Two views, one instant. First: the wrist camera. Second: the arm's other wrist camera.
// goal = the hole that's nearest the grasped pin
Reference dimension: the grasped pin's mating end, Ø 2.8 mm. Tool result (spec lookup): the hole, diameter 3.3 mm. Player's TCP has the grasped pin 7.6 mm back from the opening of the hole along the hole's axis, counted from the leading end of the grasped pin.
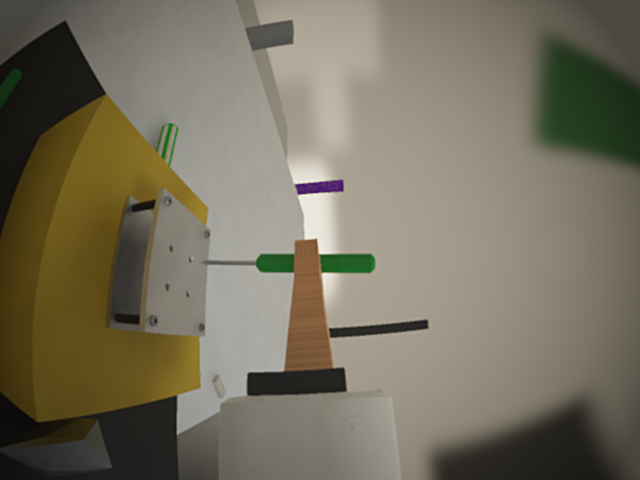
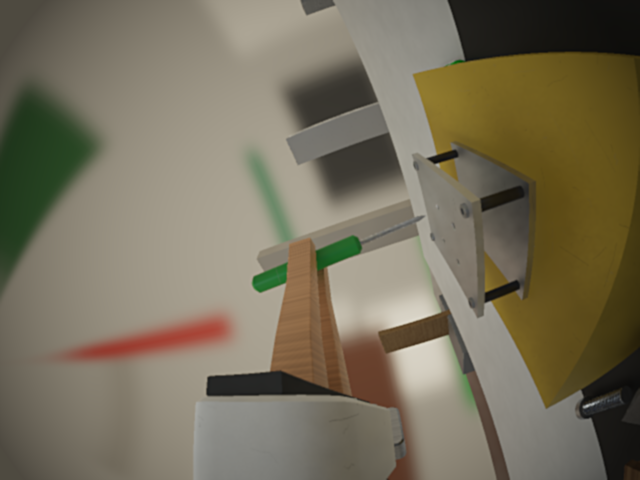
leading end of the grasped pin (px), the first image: (200, 262)
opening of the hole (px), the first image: (190, 259)
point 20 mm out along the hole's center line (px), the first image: (220, 257)
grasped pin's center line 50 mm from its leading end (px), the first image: (284, 263)
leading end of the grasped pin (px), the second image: (425, 215)
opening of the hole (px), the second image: (437, 207)
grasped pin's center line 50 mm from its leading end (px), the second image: (333, 253)
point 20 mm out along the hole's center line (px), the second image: (401, 219)
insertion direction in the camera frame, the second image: [0.92, -0.31, -0.24]
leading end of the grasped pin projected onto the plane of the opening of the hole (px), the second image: (439, 211)
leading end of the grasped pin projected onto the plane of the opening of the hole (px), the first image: (189, 263)

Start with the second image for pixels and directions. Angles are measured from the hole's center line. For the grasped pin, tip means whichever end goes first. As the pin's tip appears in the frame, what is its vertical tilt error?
Tip tilted up

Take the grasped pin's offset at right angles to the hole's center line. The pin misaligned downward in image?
Yes

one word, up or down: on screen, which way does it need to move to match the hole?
up

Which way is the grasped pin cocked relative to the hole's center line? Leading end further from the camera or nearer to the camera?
further

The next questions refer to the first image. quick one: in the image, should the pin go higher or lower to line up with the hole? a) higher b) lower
a

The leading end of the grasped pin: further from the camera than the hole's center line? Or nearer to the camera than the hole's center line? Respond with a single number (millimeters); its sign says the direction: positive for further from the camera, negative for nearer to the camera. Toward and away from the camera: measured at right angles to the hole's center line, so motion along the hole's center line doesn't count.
-2

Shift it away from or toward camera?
Away
